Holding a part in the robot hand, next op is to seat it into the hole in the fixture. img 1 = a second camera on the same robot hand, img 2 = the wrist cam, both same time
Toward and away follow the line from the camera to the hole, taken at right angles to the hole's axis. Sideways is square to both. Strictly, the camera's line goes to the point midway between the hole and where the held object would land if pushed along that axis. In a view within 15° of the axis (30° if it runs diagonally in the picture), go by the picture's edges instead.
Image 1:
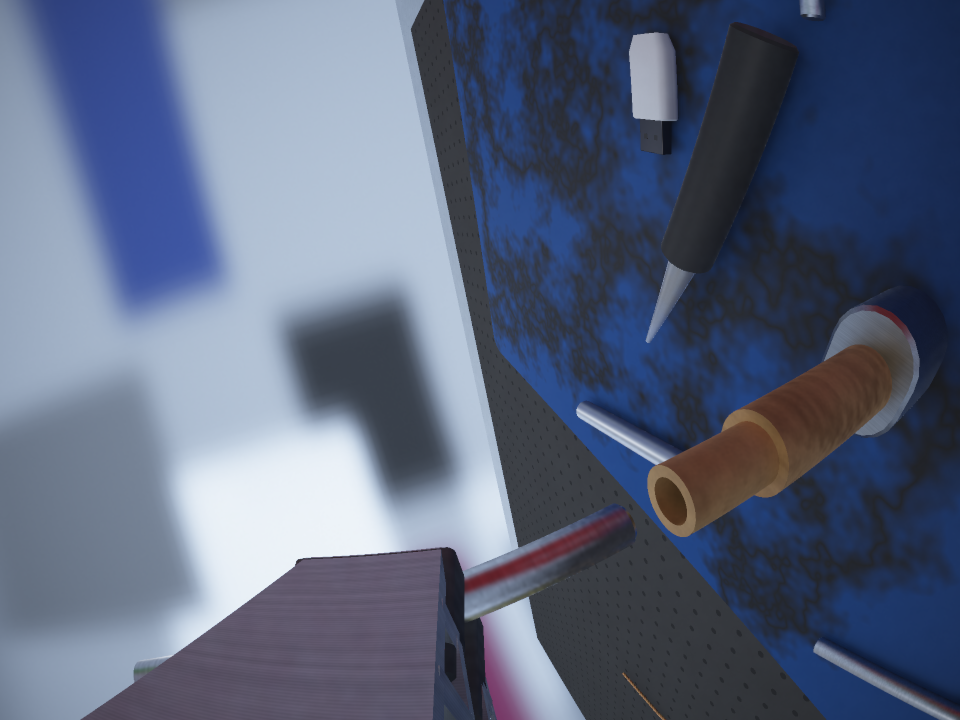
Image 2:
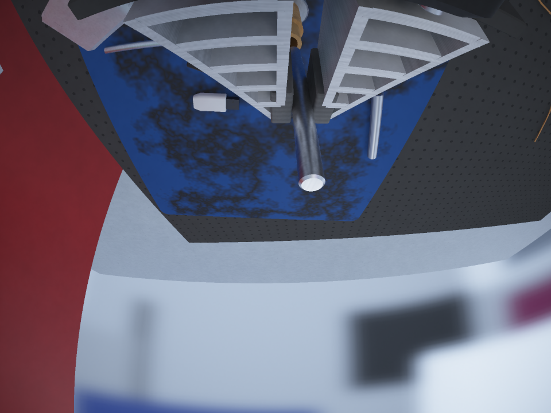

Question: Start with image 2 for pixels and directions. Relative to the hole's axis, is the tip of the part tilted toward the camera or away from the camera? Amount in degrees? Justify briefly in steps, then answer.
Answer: If it were straight, the part would be seen about 26° from end-on
It's seen about 25° from end-on
Its tail end leans 26 - 25 = 1° toward the camera, so its tip points away from the camera
So: 1° away
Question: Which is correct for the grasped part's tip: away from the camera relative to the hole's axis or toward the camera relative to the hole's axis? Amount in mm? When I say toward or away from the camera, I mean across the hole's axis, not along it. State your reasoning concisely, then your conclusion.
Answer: Image 2: tip at (293, 52), hole at (289, 43)
Image 1: tip at (626, 522), hole at (670, 501)
Let g be the gap along the axis, d the offset away from image 2's camera, and s the offset to the right in image 2
s ≈ 1.4 mm
In image 2 it looks 4.1 mm out along the axis: 0.4 g + 0.91 d - 0.01 s = 4.1
In image 1 it looks 6.9 mm out along the axis: 0.87 g + 0.33 d + 0.36 s = 6.9
Solving: g = 6.8 mm, d = 1.5 mm
So: 1.5 mm away
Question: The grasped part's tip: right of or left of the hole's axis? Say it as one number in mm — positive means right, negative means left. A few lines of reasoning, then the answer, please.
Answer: Tip at (293, 52), hole at (289, 43)
Gap along the axis ≈ 6.7 mm
Pushed straight in, it lands at (292, 46)
Its miss has a component of 2.9 px right
Scale that way ≈ 2.16 px/mm
Offset = 2.9 / 2.16 = 1.3 mm
So: +1.3
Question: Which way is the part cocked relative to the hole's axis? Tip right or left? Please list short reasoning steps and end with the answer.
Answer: Tip at (293, 52)
50 mm back along its center line: (303, 120)
If it were straight, that would be at (299, 122)
The difference has a component of 4.7 px right
At about 3.28 px/mm, that's 4.7 / 3.28 = 1.4 mm
Its tail end leans asin(1.4 / 50) = 2° that way, so its tip points left
So: Left
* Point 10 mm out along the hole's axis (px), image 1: (612, 530)
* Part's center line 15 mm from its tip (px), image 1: (531, 568)
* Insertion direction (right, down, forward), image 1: [0.93, -0.28, 0.23]
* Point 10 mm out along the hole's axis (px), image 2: (290, 52)
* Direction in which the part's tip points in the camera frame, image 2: [-0.01, -0.85, 0.53]
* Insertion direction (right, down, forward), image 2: [0.01, -0.86, 0.51]
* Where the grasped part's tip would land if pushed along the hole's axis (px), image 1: (663, 503)
